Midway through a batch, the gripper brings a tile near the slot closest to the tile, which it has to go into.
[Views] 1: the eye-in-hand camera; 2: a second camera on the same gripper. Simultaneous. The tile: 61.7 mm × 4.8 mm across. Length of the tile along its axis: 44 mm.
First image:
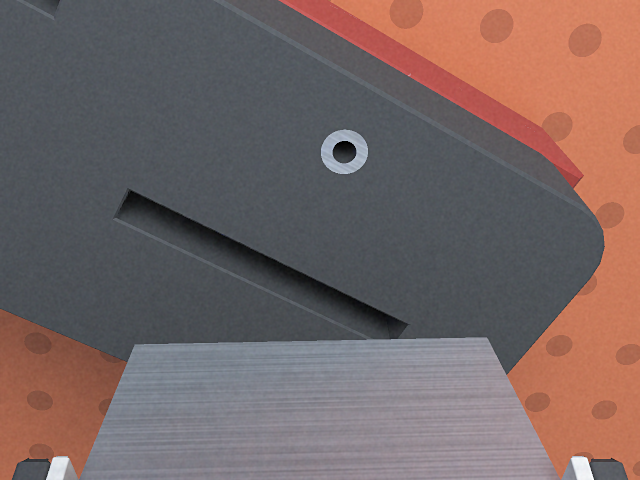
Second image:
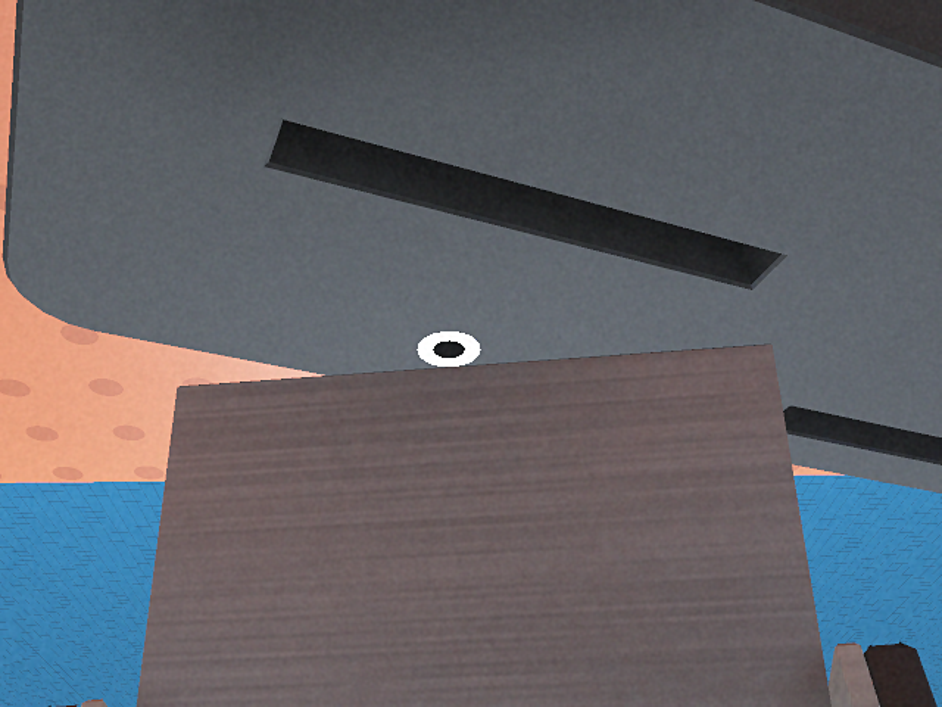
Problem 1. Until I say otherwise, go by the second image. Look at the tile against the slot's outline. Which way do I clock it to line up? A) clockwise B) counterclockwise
A
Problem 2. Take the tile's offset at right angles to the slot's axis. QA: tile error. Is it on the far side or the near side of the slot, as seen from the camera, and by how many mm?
Near side, 1.6 mm
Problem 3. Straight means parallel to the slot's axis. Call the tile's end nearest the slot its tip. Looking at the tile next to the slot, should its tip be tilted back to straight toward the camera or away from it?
Its tip should be tilted back away from the camera.
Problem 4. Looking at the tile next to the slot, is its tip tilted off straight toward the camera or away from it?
Its tip is tilted off toward the camera.
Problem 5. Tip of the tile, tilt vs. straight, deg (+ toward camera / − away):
7°
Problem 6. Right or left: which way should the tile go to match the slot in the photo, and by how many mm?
Right, 9.1 mm
